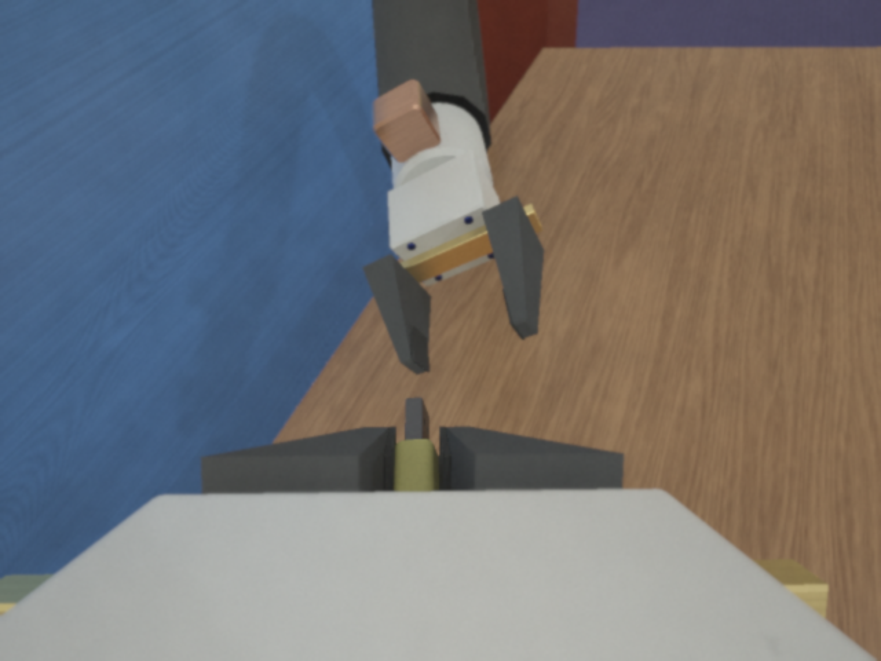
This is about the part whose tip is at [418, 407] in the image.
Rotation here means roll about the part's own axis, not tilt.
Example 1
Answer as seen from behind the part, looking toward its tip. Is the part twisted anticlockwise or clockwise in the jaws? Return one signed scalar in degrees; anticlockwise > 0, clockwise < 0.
11
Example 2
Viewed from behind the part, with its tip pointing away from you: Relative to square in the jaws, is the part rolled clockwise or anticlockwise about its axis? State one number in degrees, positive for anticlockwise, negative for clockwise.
11
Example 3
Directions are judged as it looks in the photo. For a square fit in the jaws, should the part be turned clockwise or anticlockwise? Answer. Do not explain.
Clockwise
